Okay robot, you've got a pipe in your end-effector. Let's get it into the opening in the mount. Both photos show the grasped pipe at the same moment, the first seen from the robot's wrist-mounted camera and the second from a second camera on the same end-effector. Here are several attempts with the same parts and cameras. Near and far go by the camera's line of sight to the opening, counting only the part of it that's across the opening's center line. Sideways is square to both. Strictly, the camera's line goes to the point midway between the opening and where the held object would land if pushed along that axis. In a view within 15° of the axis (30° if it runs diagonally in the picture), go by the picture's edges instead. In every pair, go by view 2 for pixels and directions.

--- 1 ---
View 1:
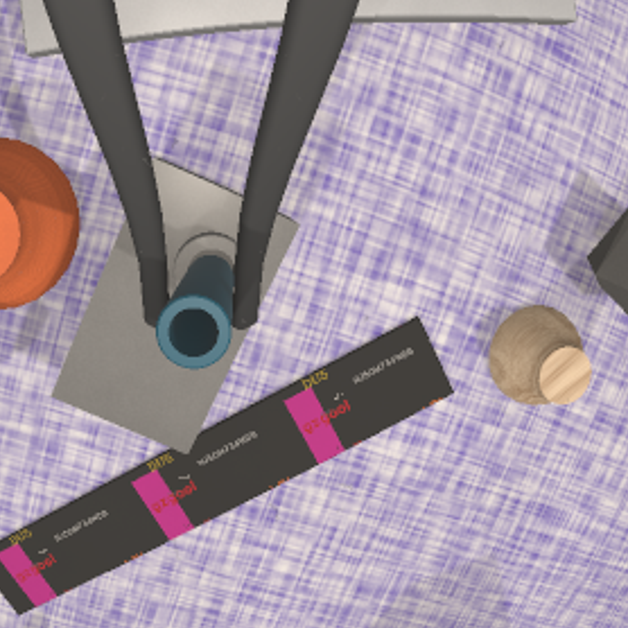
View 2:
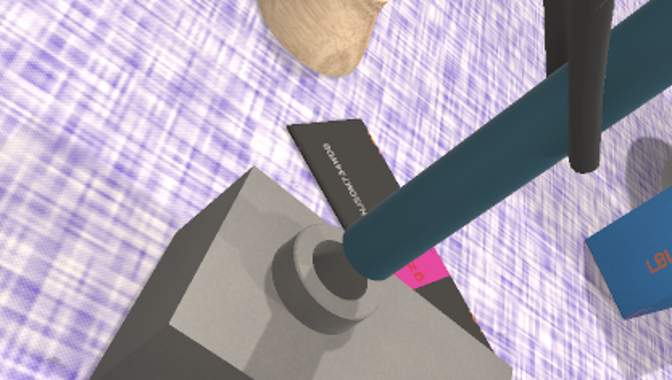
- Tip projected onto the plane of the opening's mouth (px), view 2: x=340, y=272

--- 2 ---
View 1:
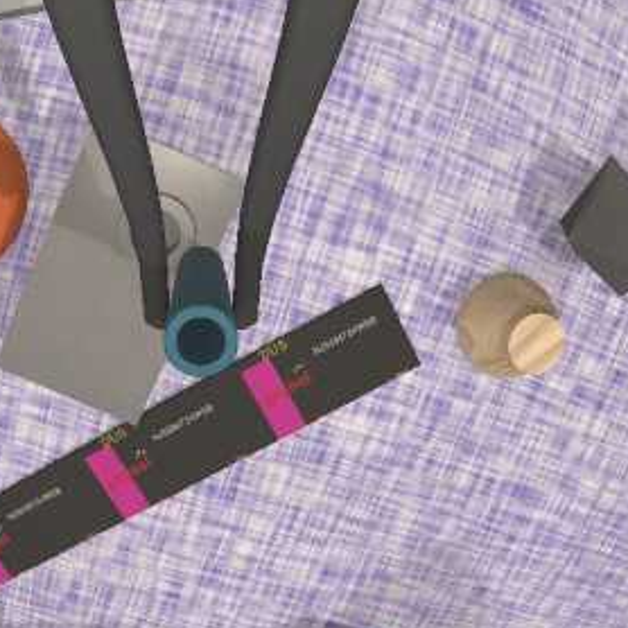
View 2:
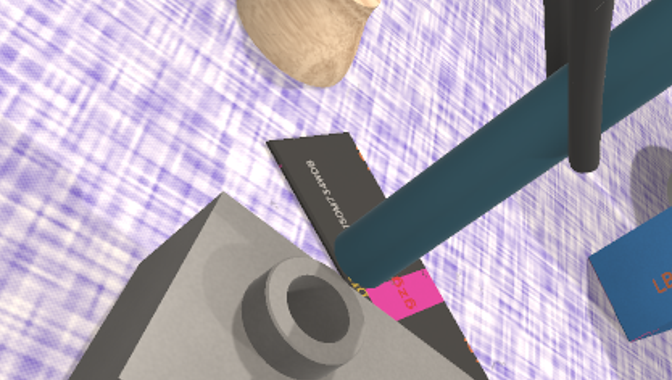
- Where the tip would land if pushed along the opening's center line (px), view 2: x=353, y=264
